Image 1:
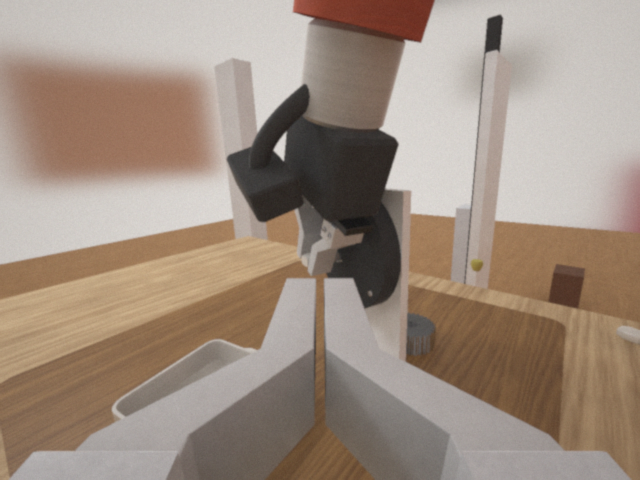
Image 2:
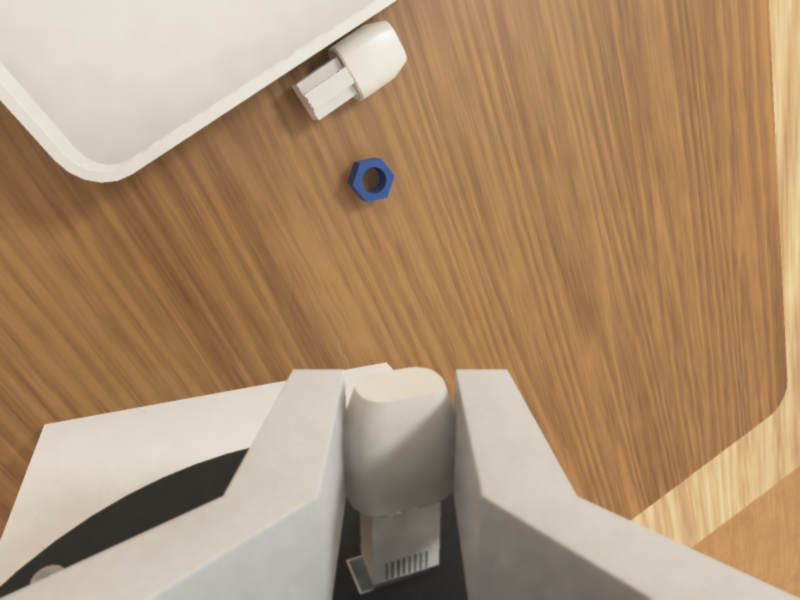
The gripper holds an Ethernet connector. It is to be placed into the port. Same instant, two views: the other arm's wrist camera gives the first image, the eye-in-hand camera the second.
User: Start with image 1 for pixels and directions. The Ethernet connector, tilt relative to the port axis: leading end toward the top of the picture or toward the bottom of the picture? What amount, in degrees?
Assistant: down, 1°
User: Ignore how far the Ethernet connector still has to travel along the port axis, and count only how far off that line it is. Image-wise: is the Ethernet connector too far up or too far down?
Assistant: Too far up
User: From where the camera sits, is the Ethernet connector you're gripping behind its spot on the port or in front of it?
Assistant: Behind
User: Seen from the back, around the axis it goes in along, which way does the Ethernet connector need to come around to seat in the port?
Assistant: Counterclockwise
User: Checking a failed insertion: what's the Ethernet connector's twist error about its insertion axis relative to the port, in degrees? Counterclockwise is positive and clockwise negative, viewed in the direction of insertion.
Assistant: -2°
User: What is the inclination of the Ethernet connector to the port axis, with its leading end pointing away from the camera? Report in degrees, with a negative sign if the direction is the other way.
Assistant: 0
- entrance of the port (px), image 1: [337, 256]
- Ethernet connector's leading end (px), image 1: [335, 254]
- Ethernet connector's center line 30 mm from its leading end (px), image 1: [308, 260]
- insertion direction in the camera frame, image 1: [0.88, -0.16, 0.44]
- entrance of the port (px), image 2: [387, 565]
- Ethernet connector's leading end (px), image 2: [399, 560]
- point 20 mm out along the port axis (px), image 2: [386, 466]
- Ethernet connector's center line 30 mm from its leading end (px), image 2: [399, 406]
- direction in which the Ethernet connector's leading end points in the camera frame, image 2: [0.00, 0.94, 0.34]
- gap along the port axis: 1.2 mm
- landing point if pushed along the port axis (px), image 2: [399, 566]
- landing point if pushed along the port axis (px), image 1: [336, 254]
